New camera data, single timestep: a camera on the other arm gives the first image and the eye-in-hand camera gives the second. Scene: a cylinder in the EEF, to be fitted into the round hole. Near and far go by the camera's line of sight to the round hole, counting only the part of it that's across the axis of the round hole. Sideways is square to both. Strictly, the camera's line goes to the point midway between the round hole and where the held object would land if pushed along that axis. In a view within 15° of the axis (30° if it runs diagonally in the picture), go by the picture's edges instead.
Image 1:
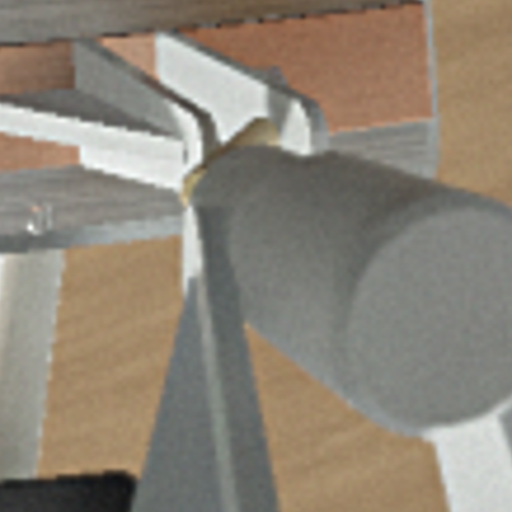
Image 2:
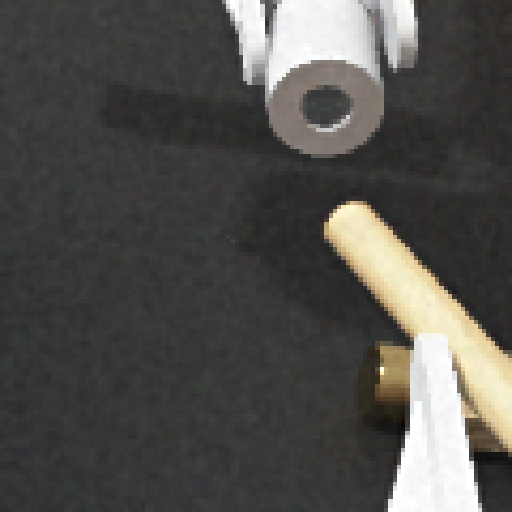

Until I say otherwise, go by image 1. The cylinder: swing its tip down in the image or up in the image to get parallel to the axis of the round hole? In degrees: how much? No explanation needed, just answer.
14 degrees up

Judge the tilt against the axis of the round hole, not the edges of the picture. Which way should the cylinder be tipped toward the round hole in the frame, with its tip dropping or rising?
rising

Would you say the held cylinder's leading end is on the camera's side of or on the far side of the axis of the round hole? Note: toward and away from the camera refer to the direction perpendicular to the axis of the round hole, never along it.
Far side

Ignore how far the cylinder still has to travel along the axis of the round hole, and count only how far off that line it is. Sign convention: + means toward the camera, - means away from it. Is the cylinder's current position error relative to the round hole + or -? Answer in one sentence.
The error is -.

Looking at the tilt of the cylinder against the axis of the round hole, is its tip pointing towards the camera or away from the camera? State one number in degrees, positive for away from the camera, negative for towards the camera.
-22
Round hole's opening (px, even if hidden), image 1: [257, 218]
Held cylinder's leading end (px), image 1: [204, 191]
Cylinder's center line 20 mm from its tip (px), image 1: [234, 163]
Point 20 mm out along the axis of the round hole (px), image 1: [203, 189]
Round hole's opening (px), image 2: [326, 108]
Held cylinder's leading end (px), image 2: [346, 221]
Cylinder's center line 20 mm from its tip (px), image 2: [443, 332]
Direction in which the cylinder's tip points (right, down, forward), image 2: [-0.42, -0.40, 0.82]
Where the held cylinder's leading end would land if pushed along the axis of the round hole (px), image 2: [334, 102]
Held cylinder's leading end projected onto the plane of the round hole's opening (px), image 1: [268, 226]
